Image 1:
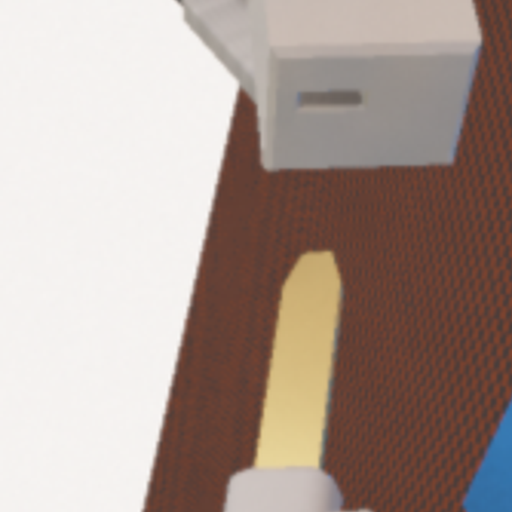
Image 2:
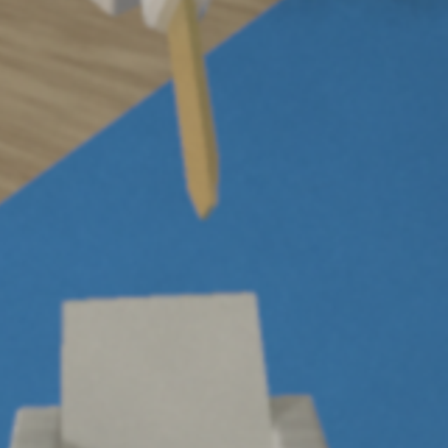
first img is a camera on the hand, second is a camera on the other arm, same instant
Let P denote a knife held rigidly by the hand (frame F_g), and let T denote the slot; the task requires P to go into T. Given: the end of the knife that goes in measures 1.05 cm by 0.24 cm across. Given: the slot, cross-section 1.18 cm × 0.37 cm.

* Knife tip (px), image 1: [317, 254]
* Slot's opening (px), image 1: [332, 101]
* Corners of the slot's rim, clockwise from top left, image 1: [300, 94], [365, 93], [362, 107], [299, 109]
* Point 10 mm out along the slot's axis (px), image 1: [337, 141]
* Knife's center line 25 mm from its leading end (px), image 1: [302, 364]
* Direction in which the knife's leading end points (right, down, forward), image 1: [0.13, -0.81, 0.57]
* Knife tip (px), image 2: [208, 211]
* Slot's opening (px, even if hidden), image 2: [139, 334]
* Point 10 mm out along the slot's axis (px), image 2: [137, 289]
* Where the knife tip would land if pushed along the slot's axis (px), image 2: [218, 316]
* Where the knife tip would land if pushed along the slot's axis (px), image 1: [305, 153]
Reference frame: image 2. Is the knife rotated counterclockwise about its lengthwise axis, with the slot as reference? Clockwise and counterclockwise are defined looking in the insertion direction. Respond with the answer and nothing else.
Yes
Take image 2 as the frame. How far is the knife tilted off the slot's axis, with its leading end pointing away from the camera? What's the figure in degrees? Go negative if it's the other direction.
12
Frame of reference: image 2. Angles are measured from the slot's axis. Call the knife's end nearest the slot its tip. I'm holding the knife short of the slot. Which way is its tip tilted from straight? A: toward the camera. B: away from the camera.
B
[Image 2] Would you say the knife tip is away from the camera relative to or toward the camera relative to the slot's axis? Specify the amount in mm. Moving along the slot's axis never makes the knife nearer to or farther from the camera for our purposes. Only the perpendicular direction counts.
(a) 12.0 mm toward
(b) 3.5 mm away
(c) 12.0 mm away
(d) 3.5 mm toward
d
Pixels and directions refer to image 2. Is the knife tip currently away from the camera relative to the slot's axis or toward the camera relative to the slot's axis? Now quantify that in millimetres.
3.5 mm toward
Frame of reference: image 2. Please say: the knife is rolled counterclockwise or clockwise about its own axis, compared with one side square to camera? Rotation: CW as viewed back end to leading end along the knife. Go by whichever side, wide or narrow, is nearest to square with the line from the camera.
Counterclockwise
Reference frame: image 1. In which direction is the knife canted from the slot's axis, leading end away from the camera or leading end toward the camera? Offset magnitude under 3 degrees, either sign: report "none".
Away
